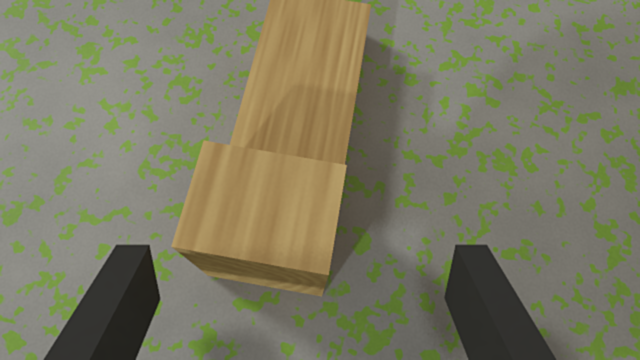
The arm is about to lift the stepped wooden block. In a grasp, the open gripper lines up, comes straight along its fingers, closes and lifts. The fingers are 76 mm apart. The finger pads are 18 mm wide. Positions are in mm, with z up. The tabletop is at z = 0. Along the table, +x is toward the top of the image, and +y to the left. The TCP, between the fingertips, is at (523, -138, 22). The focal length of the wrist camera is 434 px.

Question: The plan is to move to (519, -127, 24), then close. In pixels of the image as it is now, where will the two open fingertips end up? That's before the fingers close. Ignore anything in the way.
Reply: (108, 285) and (410, 284)

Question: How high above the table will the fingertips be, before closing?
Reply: 24 mm

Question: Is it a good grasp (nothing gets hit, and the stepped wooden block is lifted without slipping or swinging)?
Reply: No

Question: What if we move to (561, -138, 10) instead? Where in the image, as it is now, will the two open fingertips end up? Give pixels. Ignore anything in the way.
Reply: (186, 156) and (423, 158)

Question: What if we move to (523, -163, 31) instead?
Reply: (252, 262) and (562, 262)
